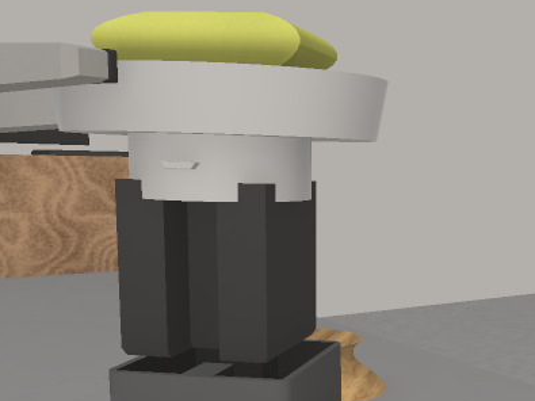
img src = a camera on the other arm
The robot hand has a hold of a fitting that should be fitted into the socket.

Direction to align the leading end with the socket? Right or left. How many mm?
1.3 mm right
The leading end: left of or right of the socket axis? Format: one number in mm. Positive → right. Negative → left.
-1.3
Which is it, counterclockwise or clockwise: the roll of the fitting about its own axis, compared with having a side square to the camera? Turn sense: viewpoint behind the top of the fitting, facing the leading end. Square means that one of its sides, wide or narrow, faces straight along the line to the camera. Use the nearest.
clockwise
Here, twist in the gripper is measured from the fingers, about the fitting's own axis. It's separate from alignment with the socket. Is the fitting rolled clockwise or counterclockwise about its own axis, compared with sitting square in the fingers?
counterclockwise
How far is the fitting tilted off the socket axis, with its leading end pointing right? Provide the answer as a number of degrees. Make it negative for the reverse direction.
0
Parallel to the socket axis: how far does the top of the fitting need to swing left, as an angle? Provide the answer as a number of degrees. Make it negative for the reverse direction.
0
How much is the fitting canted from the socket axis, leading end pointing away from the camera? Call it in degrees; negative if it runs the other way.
0
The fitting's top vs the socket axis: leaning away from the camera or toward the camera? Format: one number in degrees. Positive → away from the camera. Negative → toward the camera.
0
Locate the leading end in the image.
[226, 343]
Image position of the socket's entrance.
[234, 355]
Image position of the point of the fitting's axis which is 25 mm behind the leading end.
[223, 205]
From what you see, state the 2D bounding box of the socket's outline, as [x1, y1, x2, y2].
[118, 336, 333, 378]
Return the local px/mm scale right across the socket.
5.7
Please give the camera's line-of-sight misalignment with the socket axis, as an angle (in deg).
77
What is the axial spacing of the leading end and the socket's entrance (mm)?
2.1
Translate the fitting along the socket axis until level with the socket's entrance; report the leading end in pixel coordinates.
[226, 355]
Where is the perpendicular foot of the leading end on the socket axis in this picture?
[233, 343]
